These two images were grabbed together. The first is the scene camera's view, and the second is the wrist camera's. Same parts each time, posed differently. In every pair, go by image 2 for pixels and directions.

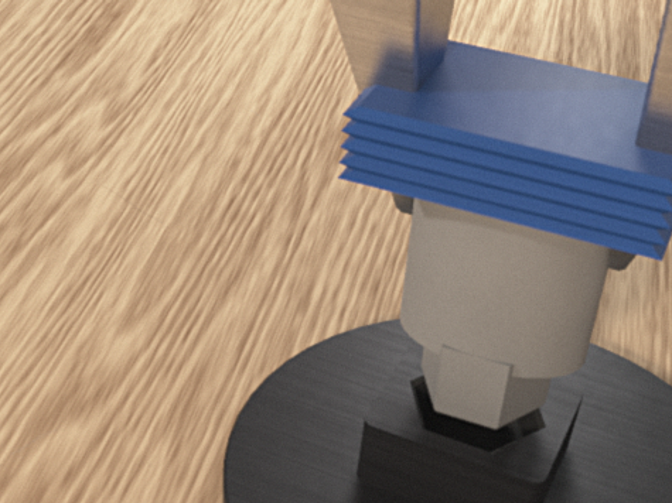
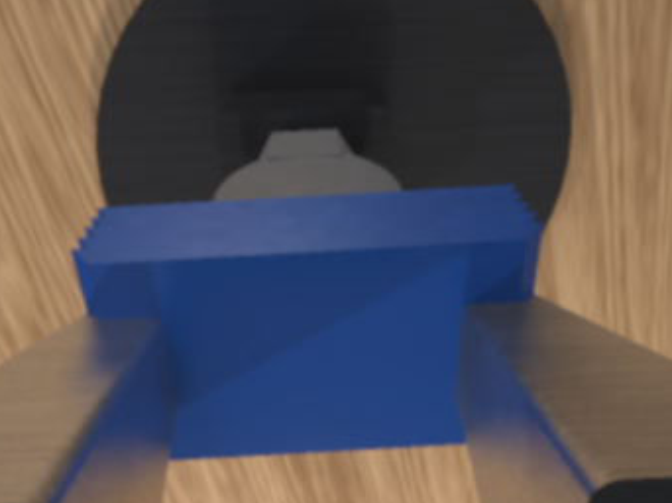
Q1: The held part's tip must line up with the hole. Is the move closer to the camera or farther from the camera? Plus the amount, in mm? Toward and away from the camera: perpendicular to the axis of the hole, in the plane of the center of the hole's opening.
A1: 2.1 mm farther

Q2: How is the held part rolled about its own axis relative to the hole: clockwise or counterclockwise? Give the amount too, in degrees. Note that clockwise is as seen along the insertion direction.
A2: 1° counterclockwise

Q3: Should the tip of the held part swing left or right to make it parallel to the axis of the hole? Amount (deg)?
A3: 2° left

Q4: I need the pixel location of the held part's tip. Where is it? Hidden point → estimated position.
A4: (307, 181)

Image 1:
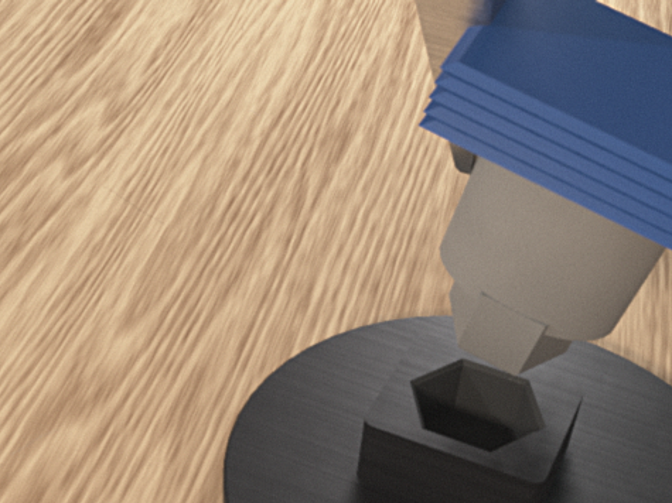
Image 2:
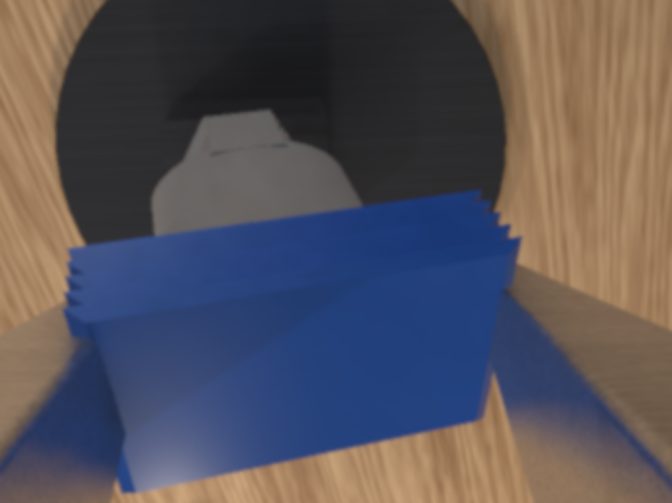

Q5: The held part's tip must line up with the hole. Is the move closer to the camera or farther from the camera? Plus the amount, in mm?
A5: 10.9 mm farther

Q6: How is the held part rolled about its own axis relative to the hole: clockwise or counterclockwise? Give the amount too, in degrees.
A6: 0°

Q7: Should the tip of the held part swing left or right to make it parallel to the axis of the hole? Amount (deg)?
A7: 14° right

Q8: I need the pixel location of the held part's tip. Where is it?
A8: (240, 162)

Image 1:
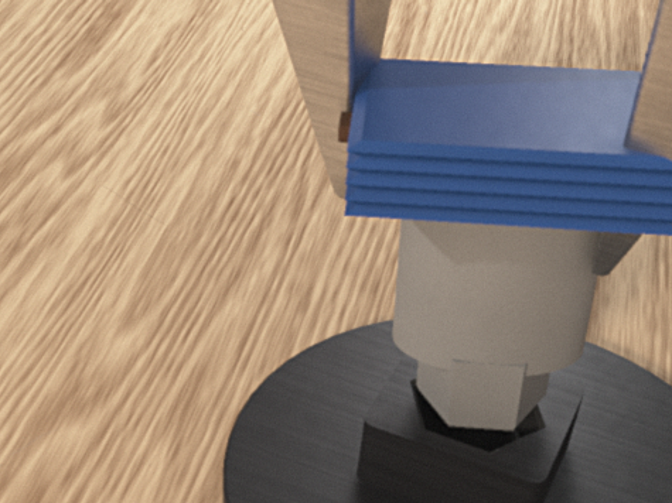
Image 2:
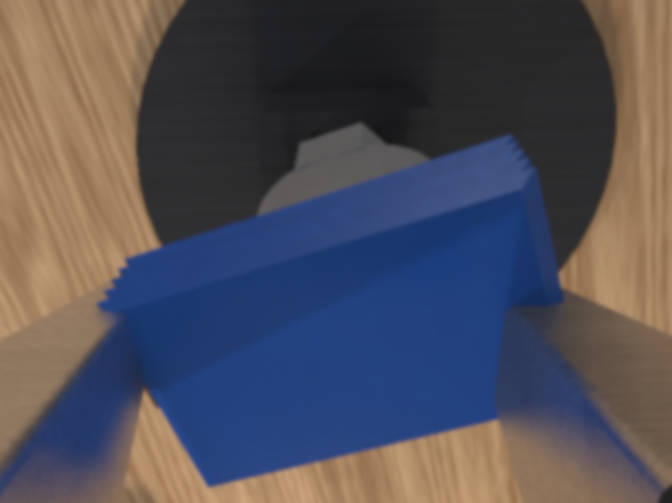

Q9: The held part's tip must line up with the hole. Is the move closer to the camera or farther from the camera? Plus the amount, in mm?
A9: 2.1 mm farther

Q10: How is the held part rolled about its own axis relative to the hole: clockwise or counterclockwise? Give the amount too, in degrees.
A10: 18° counterclockwise

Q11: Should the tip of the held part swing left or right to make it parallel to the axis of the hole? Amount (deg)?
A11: 4° left

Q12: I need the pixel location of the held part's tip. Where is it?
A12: (348, 180)

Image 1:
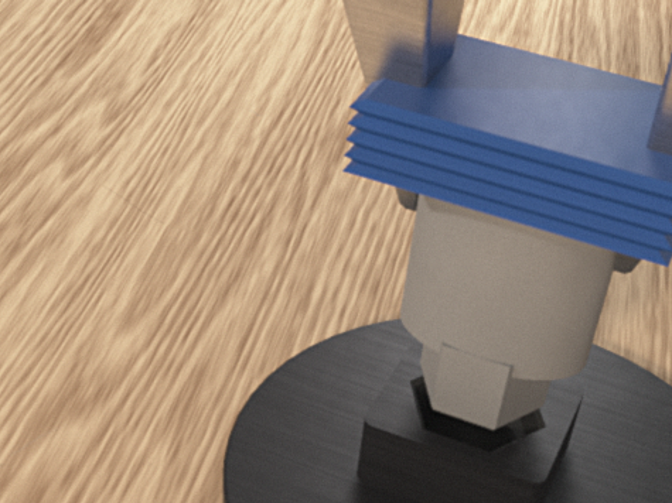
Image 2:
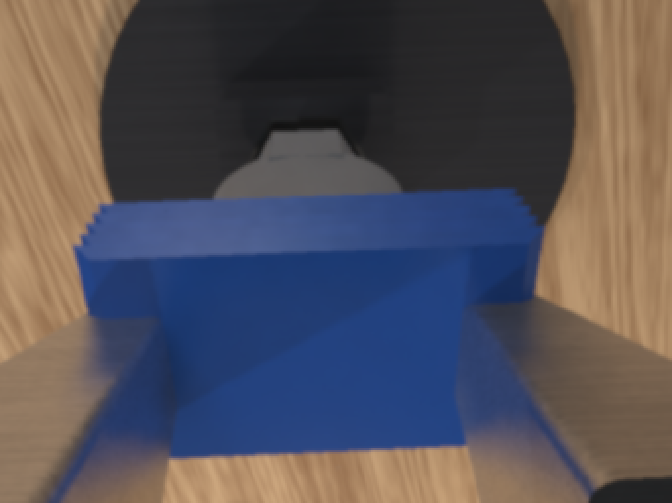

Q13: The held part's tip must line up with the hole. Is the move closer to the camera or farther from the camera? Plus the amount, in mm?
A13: 0.0 mm

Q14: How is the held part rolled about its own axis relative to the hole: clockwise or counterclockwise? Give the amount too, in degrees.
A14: 0°

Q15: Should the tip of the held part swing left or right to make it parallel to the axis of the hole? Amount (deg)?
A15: 0°

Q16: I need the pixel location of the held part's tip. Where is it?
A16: (307, 181)

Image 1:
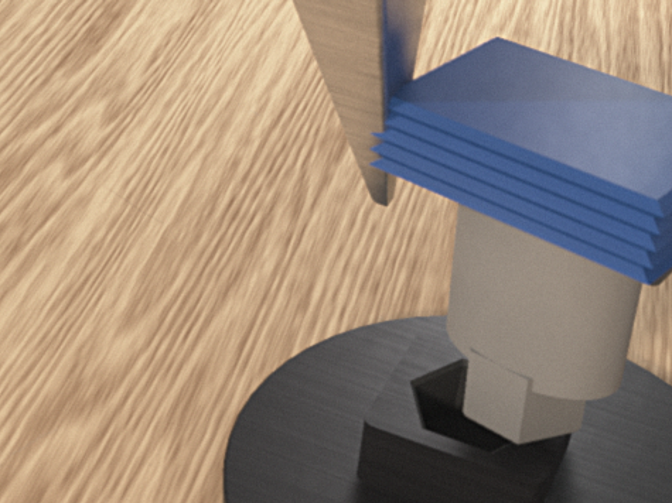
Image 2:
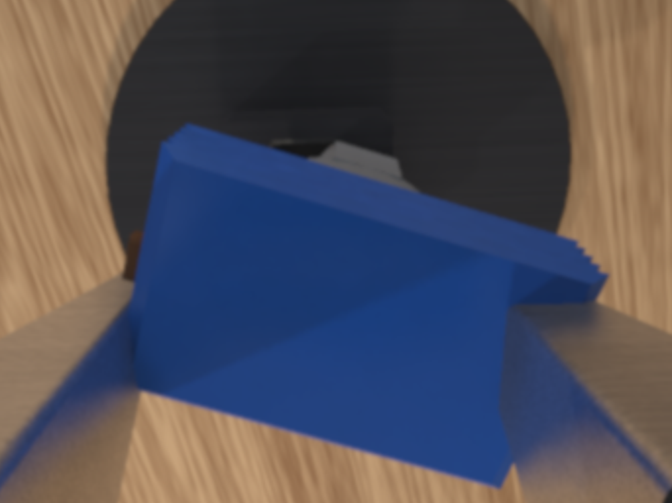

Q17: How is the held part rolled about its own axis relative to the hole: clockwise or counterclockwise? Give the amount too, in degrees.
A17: 18° clockwise

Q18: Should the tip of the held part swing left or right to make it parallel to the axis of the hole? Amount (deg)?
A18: 4° left

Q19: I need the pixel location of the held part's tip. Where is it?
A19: (350, 199)

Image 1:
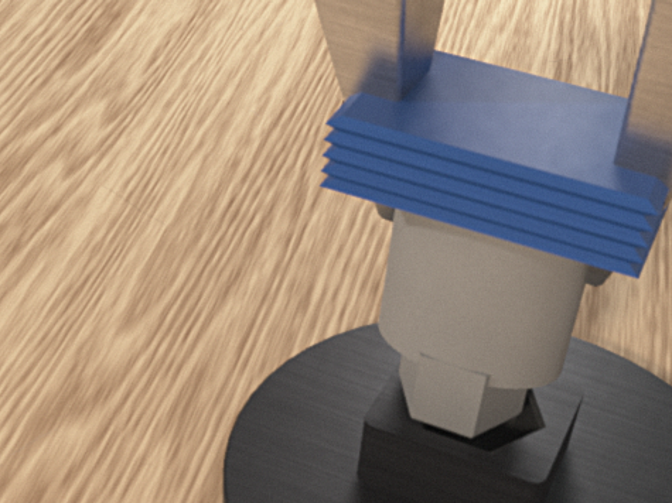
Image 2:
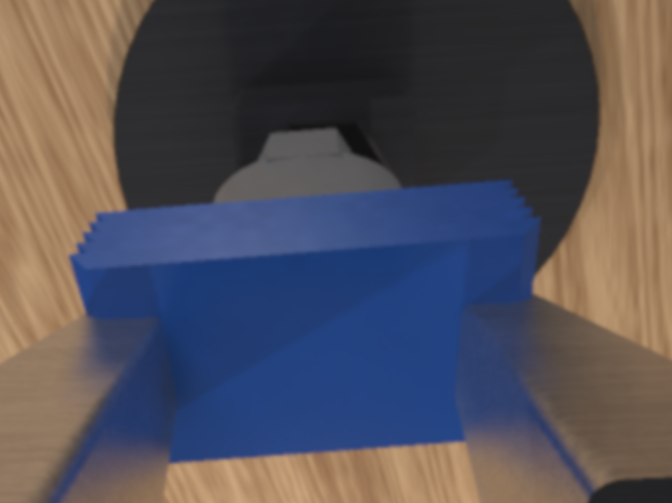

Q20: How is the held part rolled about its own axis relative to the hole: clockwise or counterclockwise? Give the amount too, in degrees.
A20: 1° counterclockwise

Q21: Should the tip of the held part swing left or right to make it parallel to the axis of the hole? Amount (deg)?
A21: 0°

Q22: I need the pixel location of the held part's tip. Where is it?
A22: (307, 181)
